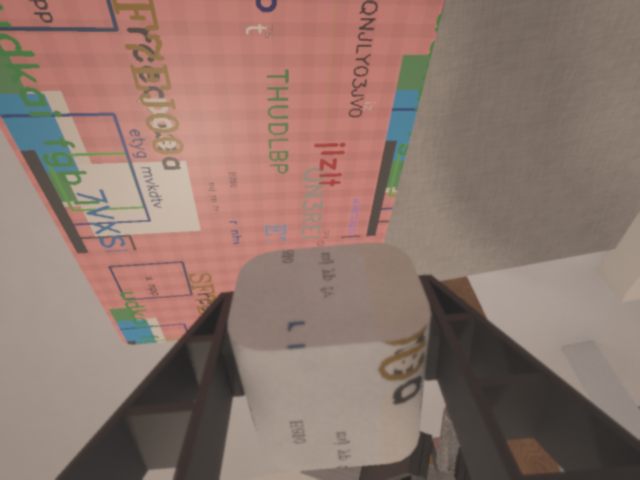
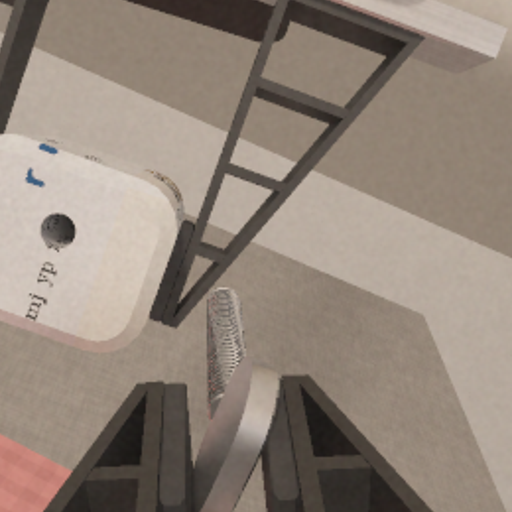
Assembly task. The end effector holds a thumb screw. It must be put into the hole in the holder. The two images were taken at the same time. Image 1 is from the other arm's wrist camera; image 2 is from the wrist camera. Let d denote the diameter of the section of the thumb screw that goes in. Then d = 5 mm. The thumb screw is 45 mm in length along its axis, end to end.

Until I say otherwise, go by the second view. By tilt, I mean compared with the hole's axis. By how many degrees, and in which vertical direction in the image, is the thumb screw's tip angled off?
11° up

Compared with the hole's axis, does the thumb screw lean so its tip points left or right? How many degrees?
0°

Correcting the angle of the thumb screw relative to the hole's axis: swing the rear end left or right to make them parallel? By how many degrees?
0°

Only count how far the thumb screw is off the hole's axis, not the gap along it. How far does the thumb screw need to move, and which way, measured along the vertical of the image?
10.2 mm toward the top

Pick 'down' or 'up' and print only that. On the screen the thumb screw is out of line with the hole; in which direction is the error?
down
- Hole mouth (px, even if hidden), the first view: [338, 422]
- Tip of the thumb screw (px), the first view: [454, 412]
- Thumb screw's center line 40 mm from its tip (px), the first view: [443, 473]
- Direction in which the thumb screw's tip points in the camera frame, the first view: [-0.14, -0.72, -0.67]
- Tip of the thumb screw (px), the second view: [223, 301]
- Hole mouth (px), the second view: [58, 230]
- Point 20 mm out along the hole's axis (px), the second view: [27, 248]
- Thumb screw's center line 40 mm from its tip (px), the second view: [232, 452]
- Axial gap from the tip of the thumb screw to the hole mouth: 1.7 mm
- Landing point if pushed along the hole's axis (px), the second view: [223, 299]
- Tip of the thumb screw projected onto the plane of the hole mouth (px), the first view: [455, 407]

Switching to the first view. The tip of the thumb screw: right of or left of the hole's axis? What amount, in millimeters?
Right, 25.4 mm
